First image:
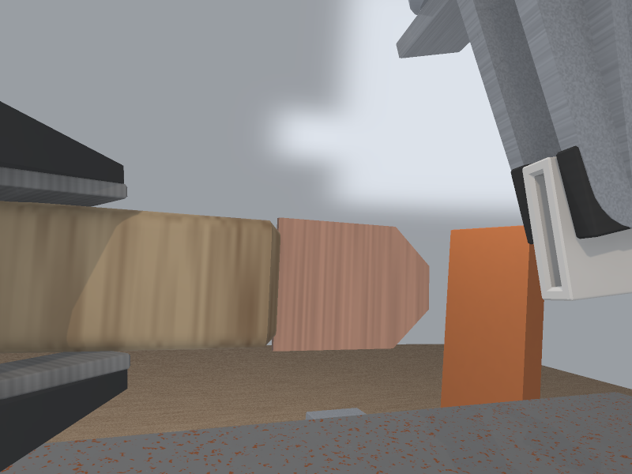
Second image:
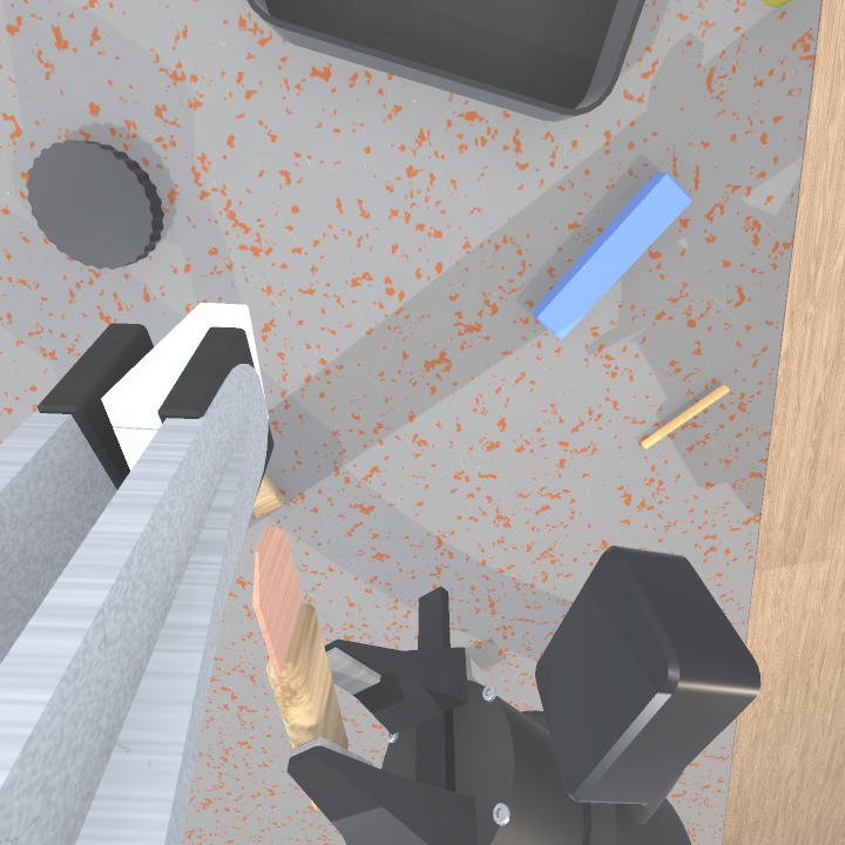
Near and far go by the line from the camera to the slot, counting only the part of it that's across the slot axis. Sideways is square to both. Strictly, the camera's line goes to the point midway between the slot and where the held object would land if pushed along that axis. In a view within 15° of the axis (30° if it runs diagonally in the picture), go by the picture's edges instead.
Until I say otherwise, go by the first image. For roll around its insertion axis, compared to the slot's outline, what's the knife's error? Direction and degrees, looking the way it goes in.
Clockwise 3°
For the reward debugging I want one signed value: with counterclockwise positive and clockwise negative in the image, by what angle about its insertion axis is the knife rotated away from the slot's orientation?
-3°
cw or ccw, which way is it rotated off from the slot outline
cw
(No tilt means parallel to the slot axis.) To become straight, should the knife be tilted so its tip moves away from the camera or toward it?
It should be tilted so its tip moves toward the camera.
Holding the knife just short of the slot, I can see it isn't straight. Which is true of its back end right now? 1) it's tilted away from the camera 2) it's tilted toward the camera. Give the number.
2
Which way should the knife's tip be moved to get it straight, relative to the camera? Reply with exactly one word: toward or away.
toward
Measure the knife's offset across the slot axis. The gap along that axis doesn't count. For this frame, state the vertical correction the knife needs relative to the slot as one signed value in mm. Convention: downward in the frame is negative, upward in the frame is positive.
+10 mm
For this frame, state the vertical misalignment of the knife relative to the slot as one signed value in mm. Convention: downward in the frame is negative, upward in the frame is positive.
-10 mm
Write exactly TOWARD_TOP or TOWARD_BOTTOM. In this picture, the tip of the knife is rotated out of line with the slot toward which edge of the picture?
TOWARD_BOTTOM
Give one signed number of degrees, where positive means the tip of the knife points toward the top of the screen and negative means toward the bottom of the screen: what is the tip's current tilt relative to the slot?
-7
